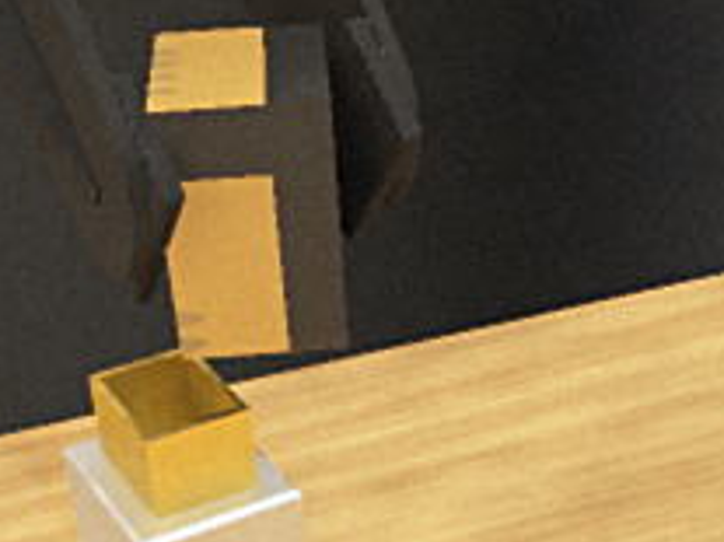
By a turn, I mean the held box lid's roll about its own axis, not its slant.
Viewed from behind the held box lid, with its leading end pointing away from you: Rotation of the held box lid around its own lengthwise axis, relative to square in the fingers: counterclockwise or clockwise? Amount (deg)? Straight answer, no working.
clockwise, 26.0°
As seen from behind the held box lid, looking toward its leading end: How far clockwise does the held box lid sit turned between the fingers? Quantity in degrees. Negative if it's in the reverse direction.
26.0
